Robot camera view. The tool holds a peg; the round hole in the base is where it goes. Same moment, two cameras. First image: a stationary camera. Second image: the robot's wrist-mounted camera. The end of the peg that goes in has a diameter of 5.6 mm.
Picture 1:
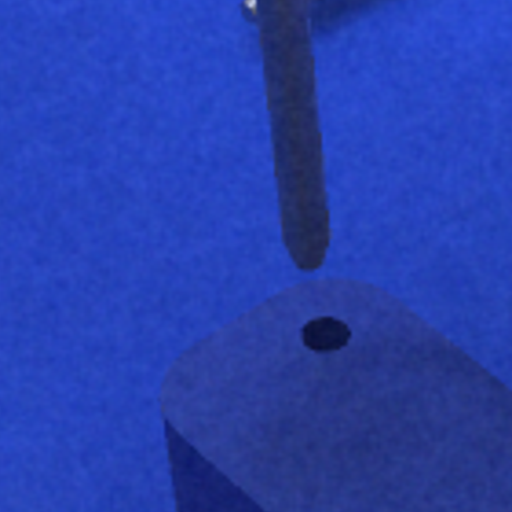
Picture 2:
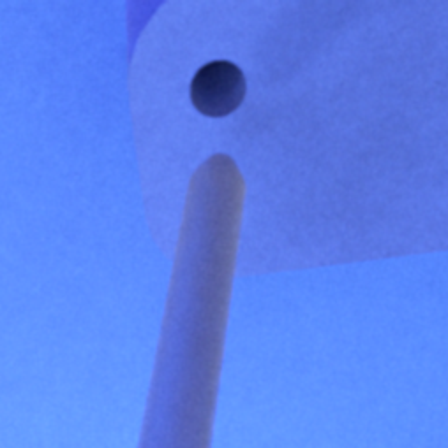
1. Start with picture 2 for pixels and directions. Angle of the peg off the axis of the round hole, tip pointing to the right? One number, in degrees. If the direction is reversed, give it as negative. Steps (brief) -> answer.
Tip at (219, 170)
30 mm back along its center line: (187, 368)
If it were straight, that would be at (243, 387)
The difference has a component of 53.0 px to the left
At about 12.22 px/mm, that's 53.0 / 12.22 = 4.3 mm
Its rear end leans asin(4.3 / 30) = 8° that way, so its tip points to the right
Answer: 8
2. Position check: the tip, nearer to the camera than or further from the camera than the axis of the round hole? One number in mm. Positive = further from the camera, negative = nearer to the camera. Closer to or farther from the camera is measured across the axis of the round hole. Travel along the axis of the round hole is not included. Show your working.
Picture 2: tip at (219, 170), round hole at (217, 89)
Picture 1: tip at (309, 262), round hole at (325, 334)
Let g be the gap along the axis, d the offset away from picture 2's camera, and s the offset to the right in picture 2
s ≈ -0.7 mm
In picture 2 it looks 6.8 mm out along the axis: 0.49 g + 0.87 d + 0.01 s = 6.8
In picture 1 it looks 8.3 mm out along the axis: 0.72 g - 0.45 d - 0.53 s = 8.3
Solving: g = 11.8 mm, d = 1.2 mm
Answer: 1.2
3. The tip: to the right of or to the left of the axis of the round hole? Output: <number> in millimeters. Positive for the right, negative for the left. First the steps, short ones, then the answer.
Tip at (219, 170), round hole at (217, 89)
Gap along the axis ≈ 11.8 mm
Pushed straight in, it lands at (212, 102)
Its miss has a component of 6.8 px to the left
Scale that way ≈ 9.75 px/mm
Offset = 6.8 / 9.75 = 0.7 mm
Answer: -0.7
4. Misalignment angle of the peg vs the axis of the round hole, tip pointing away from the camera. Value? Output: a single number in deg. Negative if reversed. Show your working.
Tip at (219, 170)
30 mm back along its center line: (187, 368)
If it were straight, that would be at (243, 387)
The difference has a component of 23.4 px nearer to the camera
At about 9.17 px/mm, that's 23.4 / 9.17 = 2.6 mm
Its rear end leans asin(2.6 / 30) = 5° that way, so its tip points further from the camera
Answer: 5
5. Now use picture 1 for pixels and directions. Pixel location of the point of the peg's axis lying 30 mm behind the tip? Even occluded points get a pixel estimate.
(284, 21)
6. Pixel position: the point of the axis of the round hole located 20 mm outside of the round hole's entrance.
(317, 205)
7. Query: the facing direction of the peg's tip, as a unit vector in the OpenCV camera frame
[0.02, 0.68, 0.73]
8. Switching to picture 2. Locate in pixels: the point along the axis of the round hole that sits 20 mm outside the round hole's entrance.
(231, 209)
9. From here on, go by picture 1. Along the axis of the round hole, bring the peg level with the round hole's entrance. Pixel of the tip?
(314, 336)
